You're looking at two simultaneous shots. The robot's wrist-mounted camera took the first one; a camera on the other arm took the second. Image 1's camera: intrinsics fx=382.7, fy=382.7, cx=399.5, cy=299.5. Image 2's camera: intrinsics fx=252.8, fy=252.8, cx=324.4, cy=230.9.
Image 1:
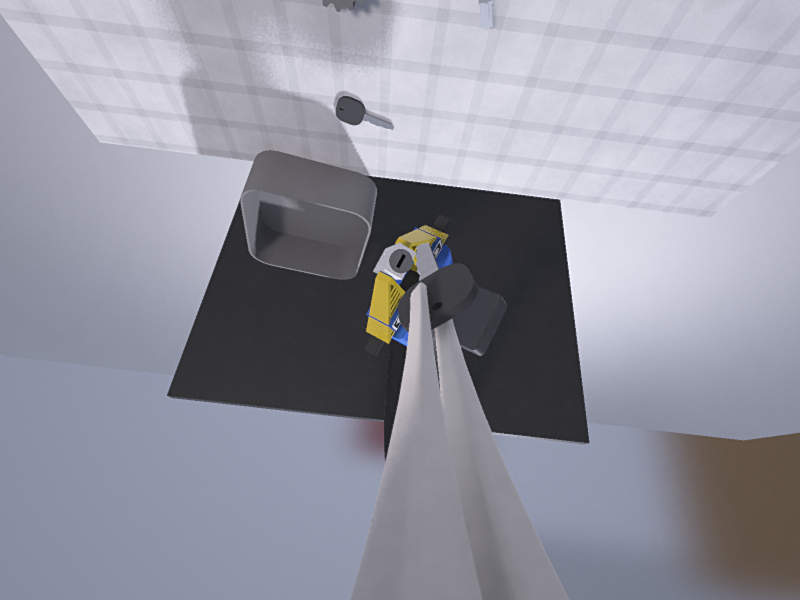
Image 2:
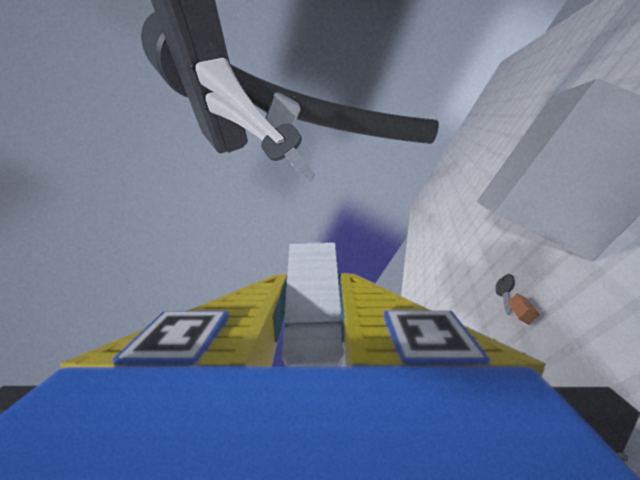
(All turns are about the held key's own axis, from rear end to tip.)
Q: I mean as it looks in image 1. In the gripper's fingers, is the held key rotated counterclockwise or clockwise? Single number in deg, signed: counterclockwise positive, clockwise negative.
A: -24
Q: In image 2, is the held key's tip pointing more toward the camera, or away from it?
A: toward
